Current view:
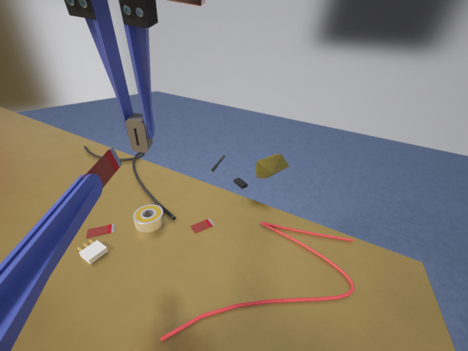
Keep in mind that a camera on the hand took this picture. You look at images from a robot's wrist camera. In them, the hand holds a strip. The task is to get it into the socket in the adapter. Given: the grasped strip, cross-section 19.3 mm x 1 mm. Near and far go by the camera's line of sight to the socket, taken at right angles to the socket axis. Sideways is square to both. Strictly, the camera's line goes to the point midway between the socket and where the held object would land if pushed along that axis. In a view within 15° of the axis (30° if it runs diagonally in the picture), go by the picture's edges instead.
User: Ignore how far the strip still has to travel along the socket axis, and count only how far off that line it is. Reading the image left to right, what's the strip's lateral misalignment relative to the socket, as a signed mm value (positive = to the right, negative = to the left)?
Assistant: -3.9 mm
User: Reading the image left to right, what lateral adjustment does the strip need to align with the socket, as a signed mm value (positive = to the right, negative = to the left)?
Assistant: +3.9 mm
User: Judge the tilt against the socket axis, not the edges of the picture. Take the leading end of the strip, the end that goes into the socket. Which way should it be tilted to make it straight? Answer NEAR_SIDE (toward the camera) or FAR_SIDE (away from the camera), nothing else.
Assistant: FAR_SIDE
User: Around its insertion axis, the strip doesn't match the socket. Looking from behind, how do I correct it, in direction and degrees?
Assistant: Clockwise by 9°
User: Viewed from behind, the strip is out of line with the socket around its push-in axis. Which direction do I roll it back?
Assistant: Clockwise
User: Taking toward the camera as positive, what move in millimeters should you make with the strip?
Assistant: -4.8 mm
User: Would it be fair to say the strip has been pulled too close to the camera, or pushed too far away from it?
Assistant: pulled
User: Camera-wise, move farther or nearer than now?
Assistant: Farther
